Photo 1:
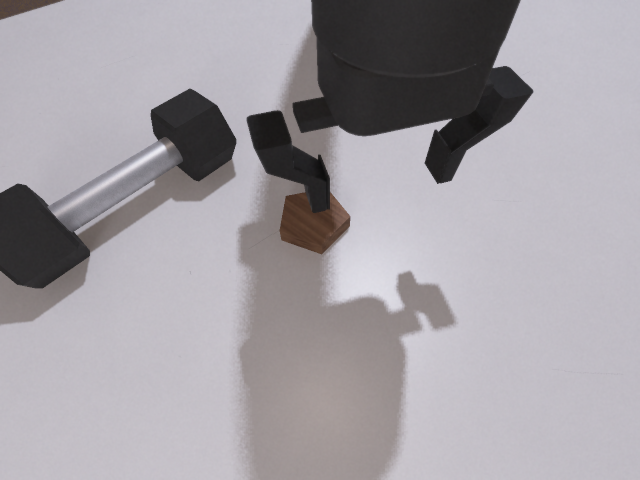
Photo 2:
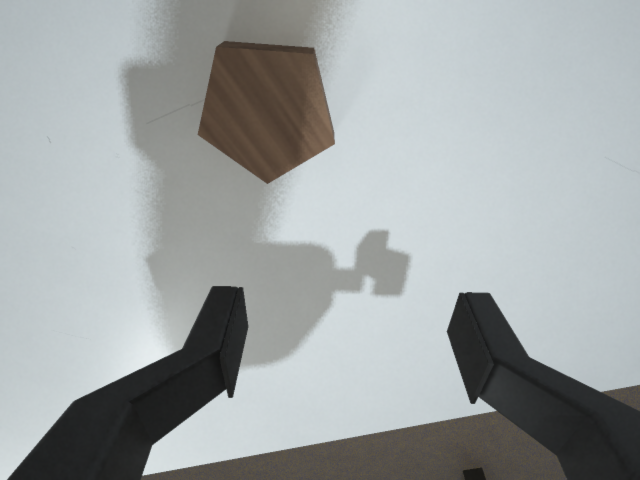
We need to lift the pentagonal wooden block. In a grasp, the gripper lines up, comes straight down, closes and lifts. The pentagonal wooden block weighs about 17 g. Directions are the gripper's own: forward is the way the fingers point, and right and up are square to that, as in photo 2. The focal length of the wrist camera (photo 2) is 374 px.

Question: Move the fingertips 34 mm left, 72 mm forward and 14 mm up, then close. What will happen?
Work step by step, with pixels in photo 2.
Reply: Open fingertips: (196, 167) and (341, 171)
Their height above the table: 6 mm
Way in: clear.
The fingers overlap it by 7 mm from their tips.
They only catch its edge, so the first finger pushes it aside.
Answer: A finger catches its edge, and pushes it aside.

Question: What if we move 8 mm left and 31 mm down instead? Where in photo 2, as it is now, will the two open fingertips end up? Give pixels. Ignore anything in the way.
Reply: (232, 365) and (411, 370)

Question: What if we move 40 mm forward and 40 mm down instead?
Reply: (269, 304) and (409, 307)
